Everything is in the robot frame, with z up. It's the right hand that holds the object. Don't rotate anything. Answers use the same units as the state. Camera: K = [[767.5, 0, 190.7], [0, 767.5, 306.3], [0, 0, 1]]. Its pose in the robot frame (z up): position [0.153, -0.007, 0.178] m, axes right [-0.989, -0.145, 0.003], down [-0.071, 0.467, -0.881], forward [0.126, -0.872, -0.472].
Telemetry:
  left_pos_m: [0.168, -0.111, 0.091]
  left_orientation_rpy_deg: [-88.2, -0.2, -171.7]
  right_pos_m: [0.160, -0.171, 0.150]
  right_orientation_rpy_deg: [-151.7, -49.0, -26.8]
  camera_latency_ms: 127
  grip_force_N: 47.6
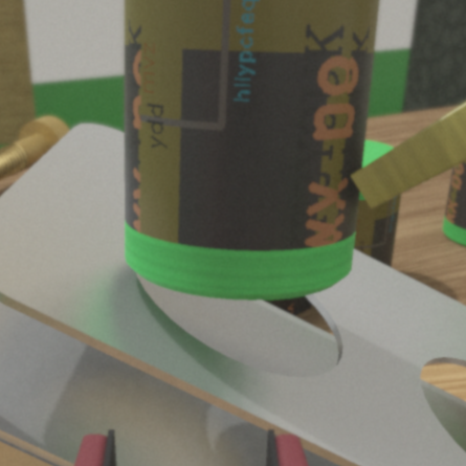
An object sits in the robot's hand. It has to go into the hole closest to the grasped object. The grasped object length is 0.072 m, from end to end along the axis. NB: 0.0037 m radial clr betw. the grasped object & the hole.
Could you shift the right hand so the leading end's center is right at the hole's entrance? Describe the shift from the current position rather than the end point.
[0.000, -0.012, -0.014]
